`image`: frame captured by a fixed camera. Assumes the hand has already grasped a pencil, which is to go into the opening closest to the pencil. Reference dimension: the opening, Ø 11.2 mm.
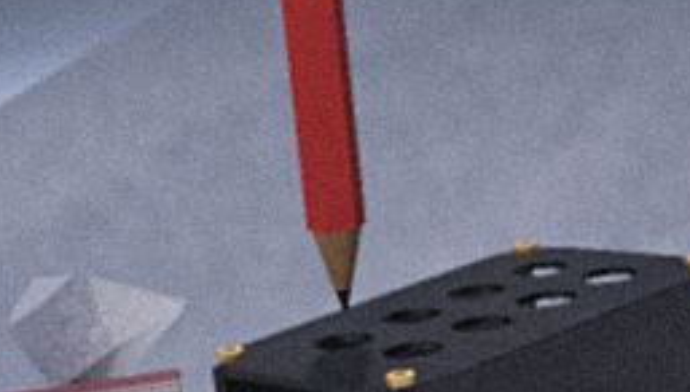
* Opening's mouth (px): (343, 341)
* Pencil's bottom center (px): (345, 308)
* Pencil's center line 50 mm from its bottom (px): (314, 24)
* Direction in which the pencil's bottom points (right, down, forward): [0.11, 0.95, 0.31]
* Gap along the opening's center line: 5 mm
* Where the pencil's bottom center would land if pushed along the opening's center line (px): (349, 338)
